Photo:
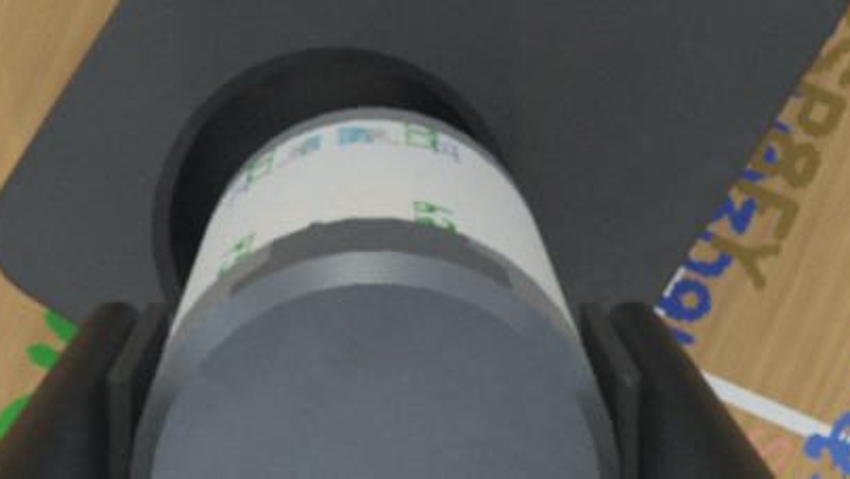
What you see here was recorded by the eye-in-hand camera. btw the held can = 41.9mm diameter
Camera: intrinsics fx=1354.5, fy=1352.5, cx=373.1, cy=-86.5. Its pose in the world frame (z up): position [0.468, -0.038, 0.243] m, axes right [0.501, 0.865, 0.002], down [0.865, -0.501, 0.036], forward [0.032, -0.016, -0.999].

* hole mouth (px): (335, 230)
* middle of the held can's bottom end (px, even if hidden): (372, 268)
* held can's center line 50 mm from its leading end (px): (374, 469)
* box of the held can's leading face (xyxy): [220, 120, 523, 414]
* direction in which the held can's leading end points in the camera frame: [-0.01, -0.09, 1.00]
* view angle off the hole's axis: 15°
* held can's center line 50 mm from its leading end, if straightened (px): (372, 438)
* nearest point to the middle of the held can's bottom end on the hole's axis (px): (334, 245)
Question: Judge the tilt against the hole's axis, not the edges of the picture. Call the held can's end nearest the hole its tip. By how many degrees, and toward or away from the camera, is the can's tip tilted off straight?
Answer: 3 degrees, toward the camera.
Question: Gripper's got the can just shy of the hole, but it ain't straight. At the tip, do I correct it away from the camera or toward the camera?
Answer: Away
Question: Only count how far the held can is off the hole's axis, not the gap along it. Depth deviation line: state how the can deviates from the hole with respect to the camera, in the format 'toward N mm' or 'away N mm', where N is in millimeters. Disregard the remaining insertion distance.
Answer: away 2.7 mm
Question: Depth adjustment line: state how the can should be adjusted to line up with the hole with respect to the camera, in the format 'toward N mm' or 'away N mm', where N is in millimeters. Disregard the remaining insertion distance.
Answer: toward 2.7 mm
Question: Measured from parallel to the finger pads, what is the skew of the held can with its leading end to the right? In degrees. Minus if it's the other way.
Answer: 0
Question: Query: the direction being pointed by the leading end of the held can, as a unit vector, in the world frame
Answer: [-0.05, 0.03, -1.00]
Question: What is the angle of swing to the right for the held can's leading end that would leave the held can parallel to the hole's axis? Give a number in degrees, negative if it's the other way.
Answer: 0
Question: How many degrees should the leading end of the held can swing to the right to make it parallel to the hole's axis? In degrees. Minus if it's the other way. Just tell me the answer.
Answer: 0
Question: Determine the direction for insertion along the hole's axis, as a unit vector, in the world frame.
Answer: [0.00, 0.00, -1.00]
